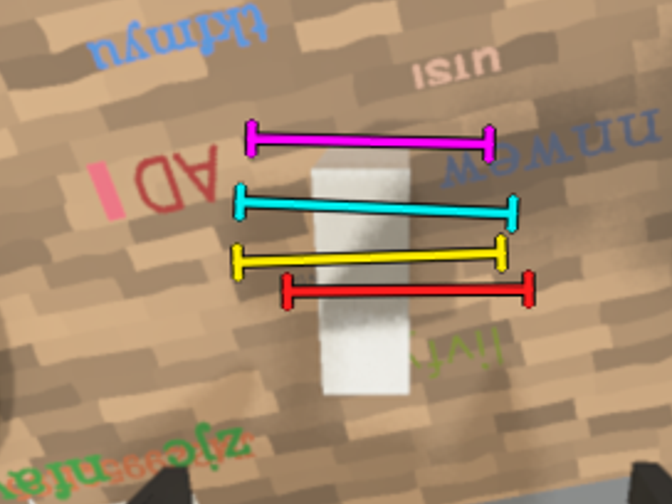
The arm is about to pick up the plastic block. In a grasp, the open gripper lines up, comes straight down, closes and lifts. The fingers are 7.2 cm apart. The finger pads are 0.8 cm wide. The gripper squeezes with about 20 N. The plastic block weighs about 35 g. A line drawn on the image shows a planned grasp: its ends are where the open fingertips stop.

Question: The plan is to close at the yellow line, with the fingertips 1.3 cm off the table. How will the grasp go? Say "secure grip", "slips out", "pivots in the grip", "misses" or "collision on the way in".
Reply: secure grip
